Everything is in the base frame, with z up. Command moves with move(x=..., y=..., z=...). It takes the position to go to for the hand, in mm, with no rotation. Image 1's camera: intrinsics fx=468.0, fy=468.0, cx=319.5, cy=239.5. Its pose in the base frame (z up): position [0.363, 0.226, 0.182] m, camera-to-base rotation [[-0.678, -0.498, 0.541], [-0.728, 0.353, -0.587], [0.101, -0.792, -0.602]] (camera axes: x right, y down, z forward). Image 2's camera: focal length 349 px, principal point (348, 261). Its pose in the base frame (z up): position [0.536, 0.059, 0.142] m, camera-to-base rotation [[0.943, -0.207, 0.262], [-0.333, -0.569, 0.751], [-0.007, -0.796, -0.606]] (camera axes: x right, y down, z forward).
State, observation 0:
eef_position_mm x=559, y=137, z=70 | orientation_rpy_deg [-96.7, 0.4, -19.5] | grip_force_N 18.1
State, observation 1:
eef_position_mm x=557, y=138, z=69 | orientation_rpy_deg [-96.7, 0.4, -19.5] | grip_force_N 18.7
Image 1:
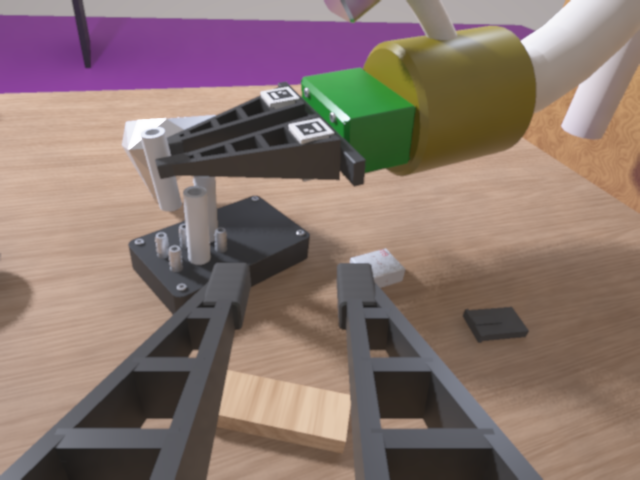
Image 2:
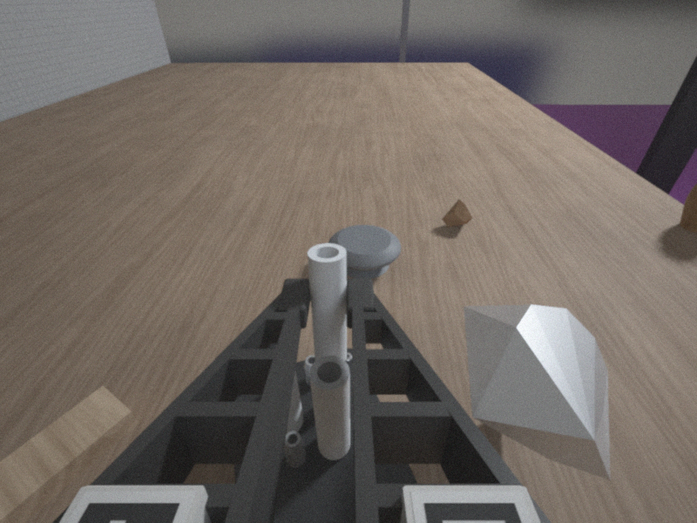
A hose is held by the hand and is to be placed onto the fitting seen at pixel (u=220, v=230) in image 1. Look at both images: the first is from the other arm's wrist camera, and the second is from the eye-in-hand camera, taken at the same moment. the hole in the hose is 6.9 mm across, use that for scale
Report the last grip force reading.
18.7 N
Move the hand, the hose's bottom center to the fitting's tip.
move(x=538, y=121, z=57)
